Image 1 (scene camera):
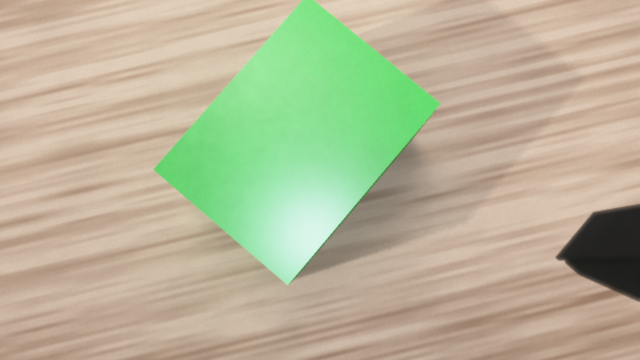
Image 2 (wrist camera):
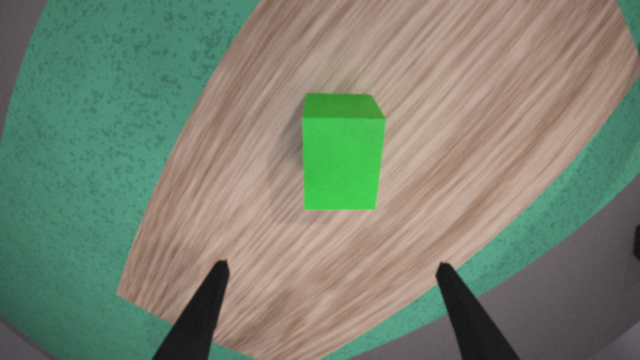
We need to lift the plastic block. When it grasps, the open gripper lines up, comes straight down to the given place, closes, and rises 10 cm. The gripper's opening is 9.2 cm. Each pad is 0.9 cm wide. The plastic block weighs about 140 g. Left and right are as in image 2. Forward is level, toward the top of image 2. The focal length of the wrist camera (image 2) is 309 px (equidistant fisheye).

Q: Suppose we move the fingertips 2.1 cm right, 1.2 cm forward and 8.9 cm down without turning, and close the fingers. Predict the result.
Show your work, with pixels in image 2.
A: Open fingertips: (289, 149) and (428, 154)
Their height above the table: 4.0 cm
Way in: clear.
The fingers overlap it by 1.4 cm from their tips.
Width at the pads: 4.7 cm
Once gripped, the pads press on it head-on.
Weight: about 140 g
Center of mass: (339, 148), 0.5 cm horizontally from the middle of where it's gripped
The pads can hold that.
Answer: It's held firmly, and lifts cleanly.

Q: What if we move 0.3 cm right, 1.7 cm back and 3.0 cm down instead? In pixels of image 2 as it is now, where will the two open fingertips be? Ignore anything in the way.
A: (252, 247) and (420, 249)

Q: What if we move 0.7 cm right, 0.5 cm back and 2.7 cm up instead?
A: (234, 326) and (465, 322)

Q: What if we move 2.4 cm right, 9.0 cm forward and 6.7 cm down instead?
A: (288, 26) and (466, 42)

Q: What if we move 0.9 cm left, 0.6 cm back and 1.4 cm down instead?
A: (219, 253) and (408, 257)

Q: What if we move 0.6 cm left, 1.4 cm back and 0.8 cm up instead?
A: (217, 298) and (421, 301)

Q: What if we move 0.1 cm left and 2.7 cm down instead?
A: (239, 227) and (421, 230)
